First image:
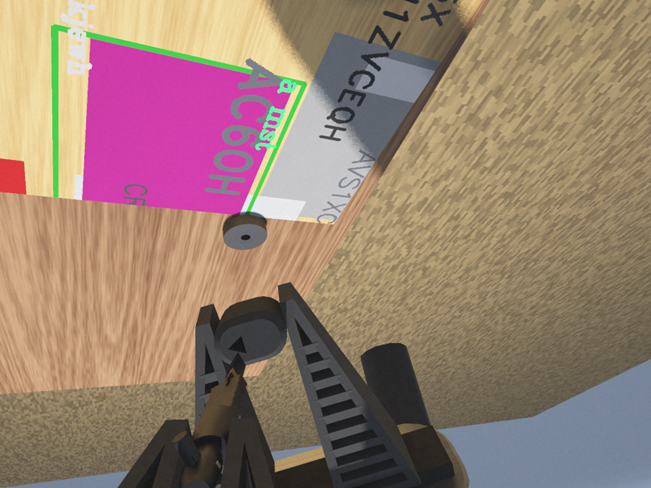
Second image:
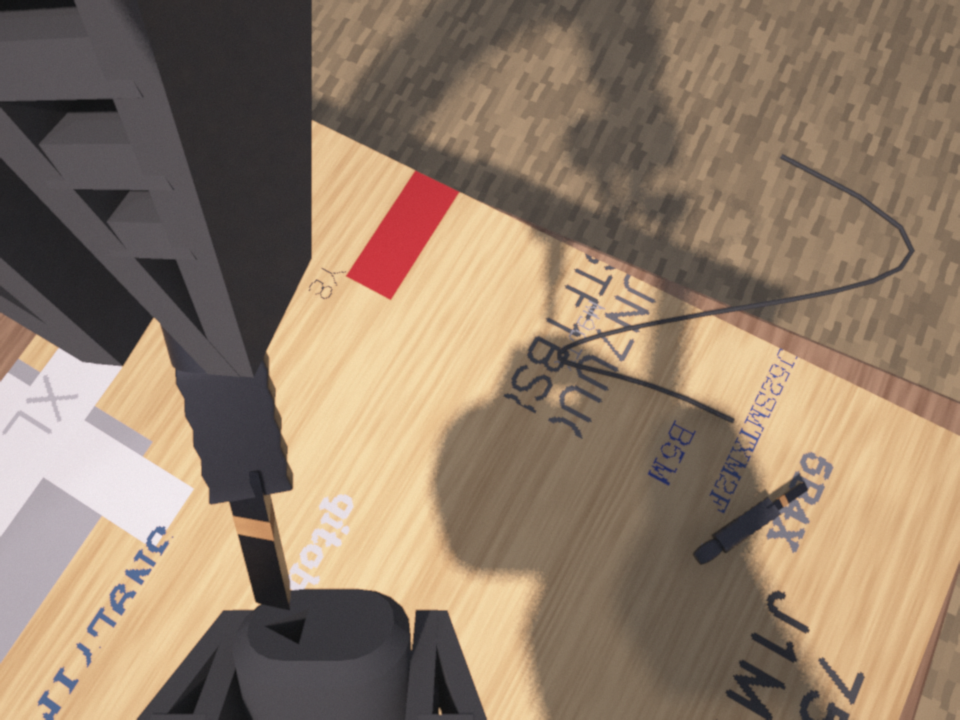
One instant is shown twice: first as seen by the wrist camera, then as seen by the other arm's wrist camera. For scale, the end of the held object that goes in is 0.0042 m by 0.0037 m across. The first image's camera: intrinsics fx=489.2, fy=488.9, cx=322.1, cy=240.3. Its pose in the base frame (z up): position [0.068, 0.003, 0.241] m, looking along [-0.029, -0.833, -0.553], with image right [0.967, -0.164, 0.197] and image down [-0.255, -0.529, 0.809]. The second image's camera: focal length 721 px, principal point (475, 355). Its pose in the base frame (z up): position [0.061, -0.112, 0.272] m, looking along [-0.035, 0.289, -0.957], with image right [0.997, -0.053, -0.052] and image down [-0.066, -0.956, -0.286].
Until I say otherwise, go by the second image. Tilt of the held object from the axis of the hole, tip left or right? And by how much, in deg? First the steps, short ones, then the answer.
Tip at (278, 598)
20 mm back along its center line: (241, 442)
If it were straight, that would be at (253, 441)
The difference has a component of 11.9 px left
At about 11.18 px/mm, that's 11.9 / 11.18 = 1.1 mm
Its back end leans asin(1.1 / 20) = 3° that way, so its tip points right
So: Right, 3°
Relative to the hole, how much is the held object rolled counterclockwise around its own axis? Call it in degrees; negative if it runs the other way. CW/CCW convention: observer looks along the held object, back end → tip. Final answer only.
13
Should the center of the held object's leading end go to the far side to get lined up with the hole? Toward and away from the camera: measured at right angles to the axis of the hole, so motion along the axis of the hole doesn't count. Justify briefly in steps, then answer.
The second image: tip at (278, 598), hole at (290, 626)
The first image: tip at (237, 360), hole at (238, 346)
Let g be the gap along the axis, d the offset away from the second image's camera, and s the offset to the right in the second image
s ≈ -0.8 mm
In the second image it looks 3.0 mm out along the axis: 0.7 g + 0.71 d = 3.0
In the first image it looks 3.6 mm out along the axis: 0.36 g - 0.62 d - 0.69 s = 3.6
Solving: g = 5.8 mm, d = -1.5 mm
So: Yes
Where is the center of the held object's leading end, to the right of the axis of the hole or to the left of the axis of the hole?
Left
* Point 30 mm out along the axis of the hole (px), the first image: (226, 398)
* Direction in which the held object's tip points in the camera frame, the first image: [-0.04, -0.17, 0.98]
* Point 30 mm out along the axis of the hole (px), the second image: (253, 394)
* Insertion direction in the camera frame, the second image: [0.00, 0.89, 0.45]
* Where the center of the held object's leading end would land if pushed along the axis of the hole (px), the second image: (285, 638)
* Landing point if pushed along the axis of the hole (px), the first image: (239, 352)
